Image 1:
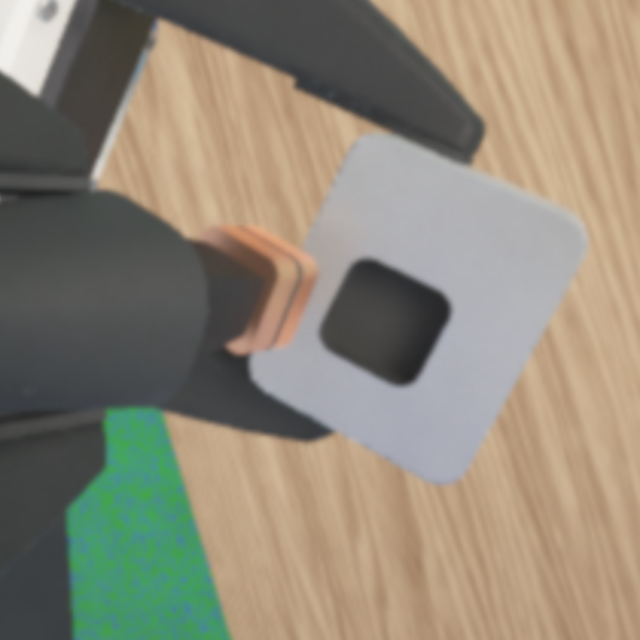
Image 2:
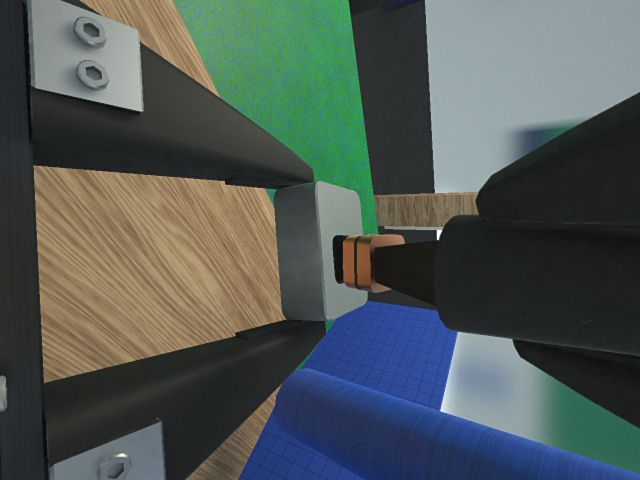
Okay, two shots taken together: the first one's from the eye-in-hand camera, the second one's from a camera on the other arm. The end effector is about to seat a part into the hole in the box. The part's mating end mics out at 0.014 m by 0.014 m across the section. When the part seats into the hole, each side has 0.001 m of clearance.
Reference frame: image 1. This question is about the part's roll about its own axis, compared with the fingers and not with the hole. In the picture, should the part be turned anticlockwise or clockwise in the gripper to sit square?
anticlockwise

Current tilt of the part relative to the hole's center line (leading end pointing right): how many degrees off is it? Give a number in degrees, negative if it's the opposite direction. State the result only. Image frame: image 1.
21

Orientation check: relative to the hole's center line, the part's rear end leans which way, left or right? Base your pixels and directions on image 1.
left

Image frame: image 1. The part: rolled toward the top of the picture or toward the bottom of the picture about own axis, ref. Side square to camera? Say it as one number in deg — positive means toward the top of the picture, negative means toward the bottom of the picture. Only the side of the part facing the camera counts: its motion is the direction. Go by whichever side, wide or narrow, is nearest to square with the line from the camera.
-31

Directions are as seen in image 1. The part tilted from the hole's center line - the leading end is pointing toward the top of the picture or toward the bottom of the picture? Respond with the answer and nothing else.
down

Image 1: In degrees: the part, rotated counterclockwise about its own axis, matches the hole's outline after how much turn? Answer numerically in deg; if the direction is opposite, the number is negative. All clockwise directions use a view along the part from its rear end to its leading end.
-2

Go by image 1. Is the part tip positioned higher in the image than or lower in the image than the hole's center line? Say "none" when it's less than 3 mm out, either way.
higher

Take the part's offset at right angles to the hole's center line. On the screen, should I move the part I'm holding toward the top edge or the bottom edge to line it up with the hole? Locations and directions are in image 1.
bottom

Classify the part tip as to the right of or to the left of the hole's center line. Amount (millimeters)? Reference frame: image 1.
13.9 mm left
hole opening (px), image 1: (383, 322)
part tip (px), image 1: (269, 285)
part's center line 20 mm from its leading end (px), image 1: (175, 292)
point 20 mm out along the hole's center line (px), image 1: (359, 347)
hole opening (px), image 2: (344, 258)
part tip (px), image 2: (360, 260)
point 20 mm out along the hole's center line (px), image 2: (403, 255)
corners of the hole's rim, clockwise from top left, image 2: (331, 235), (351, 235), (355, 279), (335, 285)
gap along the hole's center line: 12.0 mm
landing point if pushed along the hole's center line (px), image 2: (322, 262)
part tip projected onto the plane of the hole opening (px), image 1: (290, 275)
